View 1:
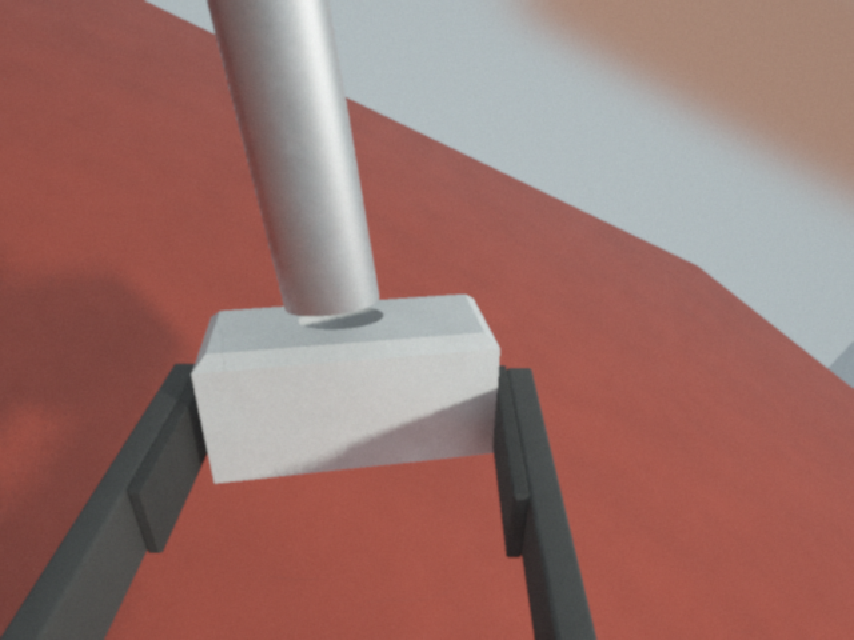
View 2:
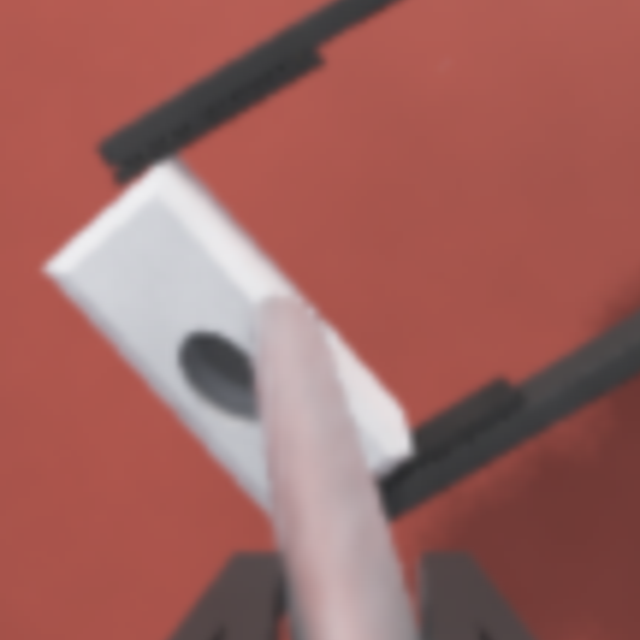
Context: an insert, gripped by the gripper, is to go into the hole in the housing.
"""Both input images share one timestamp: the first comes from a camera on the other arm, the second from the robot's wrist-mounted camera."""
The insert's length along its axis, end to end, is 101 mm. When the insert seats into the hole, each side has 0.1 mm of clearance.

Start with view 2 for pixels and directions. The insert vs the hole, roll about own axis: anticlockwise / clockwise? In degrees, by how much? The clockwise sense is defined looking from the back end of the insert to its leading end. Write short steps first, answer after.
Across its leading end, its midline runs from x=262, y=365 to x=323, y=328
Matched to the hole, that would run from x=265, y=369 to x=319, y=324
So it's rolled about 9° clockwise
=> Clockwise, 9°
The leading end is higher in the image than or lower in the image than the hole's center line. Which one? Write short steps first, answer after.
Leading end at x=292, y=347, hole at x=224, y=379
Gap along the axis ≈ 8.6 mm
Pushed straight in, it lands at x=293, y=334
Its miss has a component of 44.2 px toward the top of the picture
Scale that way ≈ 7.09 px/mm
Offset = 44.2 / 7.09 = 6.2 mm
=> Higher
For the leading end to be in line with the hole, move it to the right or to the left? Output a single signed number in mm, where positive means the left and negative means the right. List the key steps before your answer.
Leading end at x=292, y=347, hole at x=224, y=379
Gap along the axis ≈ 8.6 mm
Pushed straight in, it lands at x=293, y=334
Its miss has a component of 69.3 px to the right
Scale that way ≈ 7.25 px/mm
Offset = 69.3 / 7.25 = 9.6 mm
=> 9.6
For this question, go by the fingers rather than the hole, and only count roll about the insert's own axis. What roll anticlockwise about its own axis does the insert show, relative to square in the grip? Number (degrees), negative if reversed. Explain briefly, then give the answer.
Across its leading end, its midline runs from x=262, y=365 to x=323, y=328
Square in the fingers, that would run from x=256, y=348 to x=328, y=346
So it's rolled about 31° anticlockwise
=> 31
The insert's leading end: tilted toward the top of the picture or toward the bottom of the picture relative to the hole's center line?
Up
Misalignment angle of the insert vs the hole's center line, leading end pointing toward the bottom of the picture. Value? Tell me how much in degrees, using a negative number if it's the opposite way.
-5
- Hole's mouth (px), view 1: x=341, y=317
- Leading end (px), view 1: x=332, y=302
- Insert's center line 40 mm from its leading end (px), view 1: x=277, y=42
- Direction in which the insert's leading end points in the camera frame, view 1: [0.11, 0.88, 0.47]
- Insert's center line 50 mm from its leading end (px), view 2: x=325, y=494
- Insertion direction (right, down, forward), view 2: [-0.03, -0.29, 0.96]
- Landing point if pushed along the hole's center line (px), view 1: x=335, y=347
